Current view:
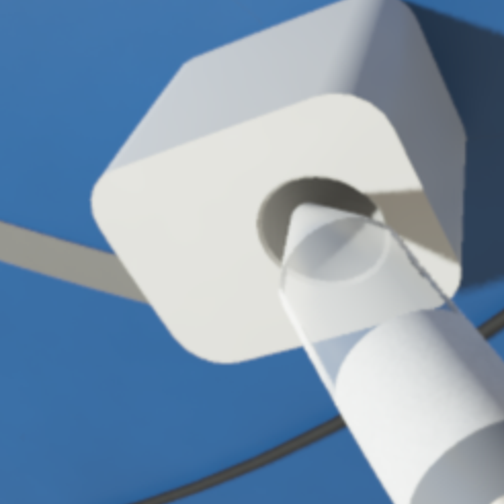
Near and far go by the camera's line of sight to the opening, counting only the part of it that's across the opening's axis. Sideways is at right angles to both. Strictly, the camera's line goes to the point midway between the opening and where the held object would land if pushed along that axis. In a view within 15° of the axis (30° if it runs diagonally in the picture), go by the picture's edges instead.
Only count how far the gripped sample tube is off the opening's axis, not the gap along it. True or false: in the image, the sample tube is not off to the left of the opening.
False
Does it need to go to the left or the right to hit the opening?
right
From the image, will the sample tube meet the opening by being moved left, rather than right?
No
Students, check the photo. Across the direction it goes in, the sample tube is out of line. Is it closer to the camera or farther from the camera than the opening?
Closer
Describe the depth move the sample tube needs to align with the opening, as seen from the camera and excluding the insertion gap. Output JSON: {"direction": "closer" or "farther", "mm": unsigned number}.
{"direction": "farther", "mm": 9.0}
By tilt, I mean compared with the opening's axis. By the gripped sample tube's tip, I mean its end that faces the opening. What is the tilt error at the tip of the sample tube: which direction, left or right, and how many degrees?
Left, 26°
